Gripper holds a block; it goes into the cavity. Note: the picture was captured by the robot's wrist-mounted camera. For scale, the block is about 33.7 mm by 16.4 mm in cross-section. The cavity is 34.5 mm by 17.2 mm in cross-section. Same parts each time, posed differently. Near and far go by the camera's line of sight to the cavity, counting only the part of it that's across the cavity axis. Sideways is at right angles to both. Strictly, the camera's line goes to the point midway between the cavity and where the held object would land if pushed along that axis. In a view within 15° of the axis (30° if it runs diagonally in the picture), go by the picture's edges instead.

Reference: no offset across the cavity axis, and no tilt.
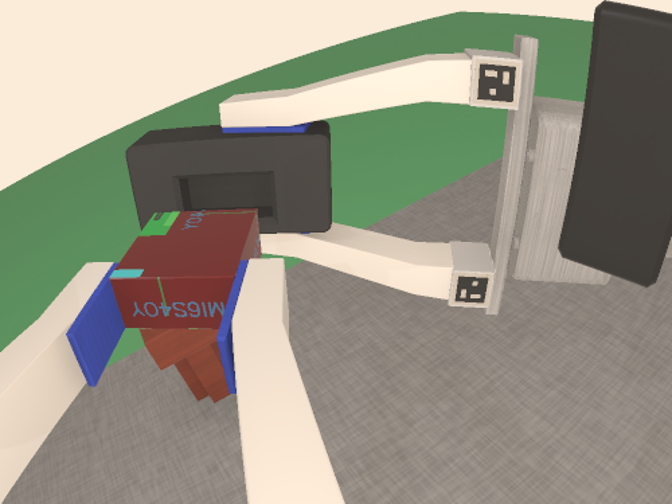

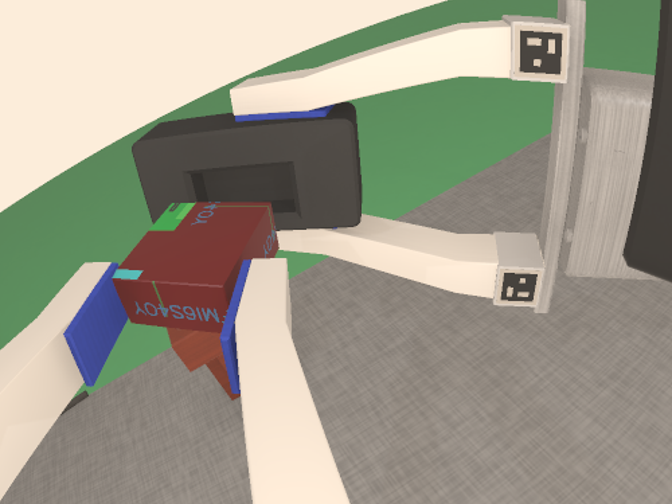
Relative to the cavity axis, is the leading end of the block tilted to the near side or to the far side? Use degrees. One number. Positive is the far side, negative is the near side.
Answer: -7.0
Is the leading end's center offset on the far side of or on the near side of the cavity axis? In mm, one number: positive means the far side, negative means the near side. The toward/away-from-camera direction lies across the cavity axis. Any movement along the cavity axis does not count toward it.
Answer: 4.0
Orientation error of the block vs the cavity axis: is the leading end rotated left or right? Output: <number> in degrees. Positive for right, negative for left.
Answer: 3.7
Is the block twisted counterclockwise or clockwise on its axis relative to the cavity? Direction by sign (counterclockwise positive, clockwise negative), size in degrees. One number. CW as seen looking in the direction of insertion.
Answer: -0.7

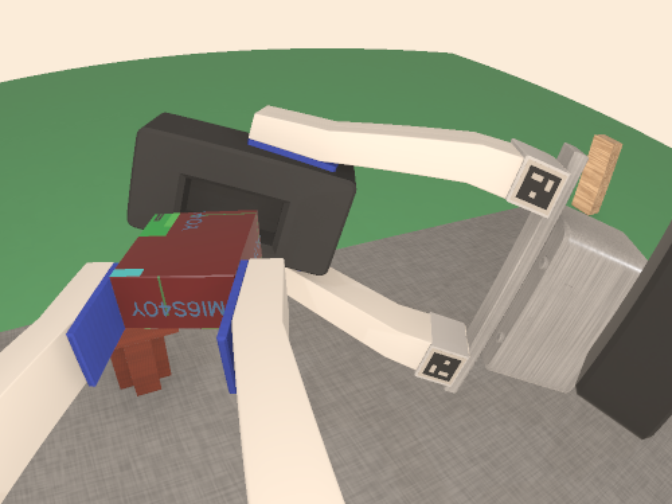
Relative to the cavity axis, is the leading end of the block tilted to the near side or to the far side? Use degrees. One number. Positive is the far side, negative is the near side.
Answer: 0.5
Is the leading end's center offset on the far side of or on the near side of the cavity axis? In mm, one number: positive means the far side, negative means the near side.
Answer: 3.4
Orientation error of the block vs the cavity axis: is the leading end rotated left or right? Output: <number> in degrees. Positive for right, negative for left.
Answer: 0.3
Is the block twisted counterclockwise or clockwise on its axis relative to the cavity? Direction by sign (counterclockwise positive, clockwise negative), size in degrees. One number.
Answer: 18.3

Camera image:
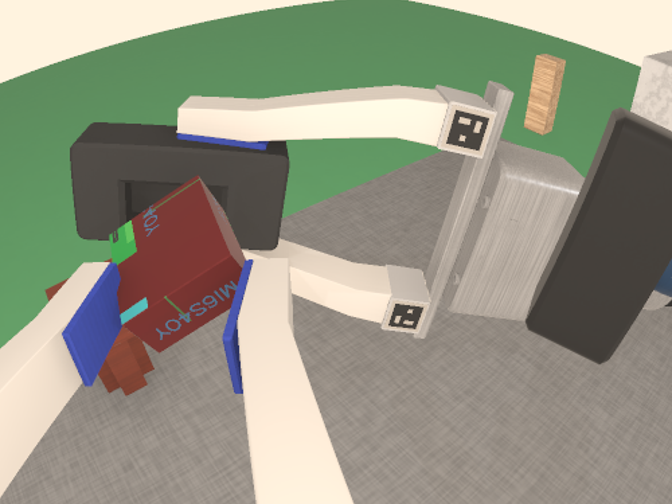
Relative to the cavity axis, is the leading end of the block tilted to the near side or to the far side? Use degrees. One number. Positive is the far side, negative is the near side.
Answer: -0.8
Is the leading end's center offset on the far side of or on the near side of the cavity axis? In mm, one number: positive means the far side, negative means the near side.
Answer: -4.9
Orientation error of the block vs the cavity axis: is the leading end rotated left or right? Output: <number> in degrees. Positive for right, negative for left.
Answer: -18.1
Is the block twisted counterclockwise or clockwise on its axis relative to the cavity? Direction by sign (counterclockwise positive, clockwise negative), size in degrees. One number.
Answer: 33.7
